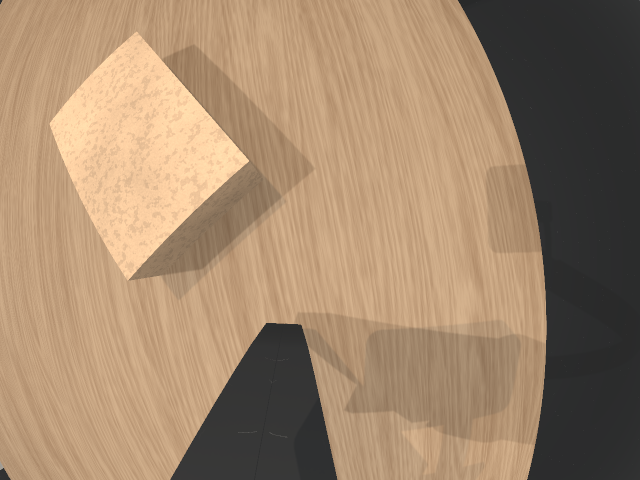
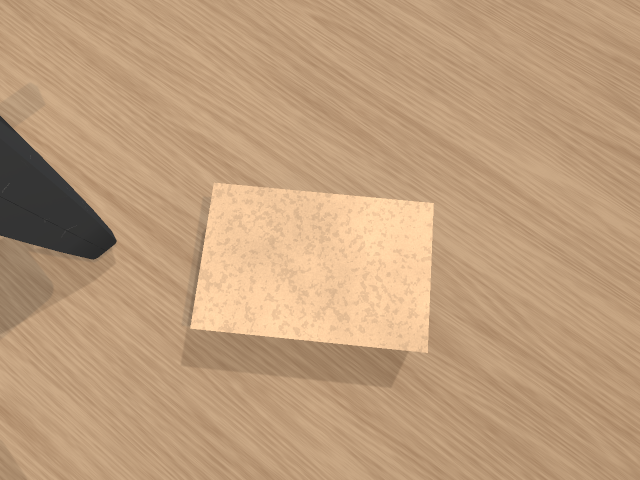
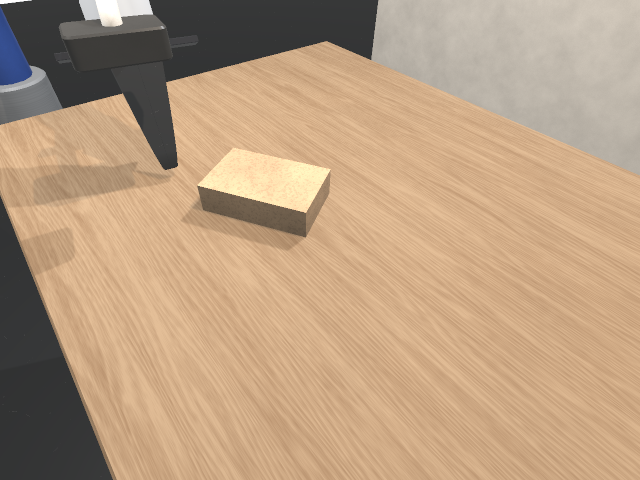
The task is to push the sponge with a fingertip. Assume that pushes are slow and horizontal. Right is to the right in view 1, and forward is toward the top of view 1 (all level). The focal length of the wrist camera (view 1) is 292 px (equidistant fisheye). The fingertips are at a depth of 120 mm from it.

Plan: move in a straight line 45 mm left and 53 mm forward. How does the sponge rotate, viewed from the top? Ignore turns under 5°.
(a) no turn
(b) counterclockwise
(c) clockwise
a

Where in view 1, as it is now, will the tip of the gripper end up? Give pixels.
(185, 206)

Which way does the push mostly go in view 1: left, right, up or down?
up

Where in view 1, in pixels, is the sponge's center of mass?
(138, 144)
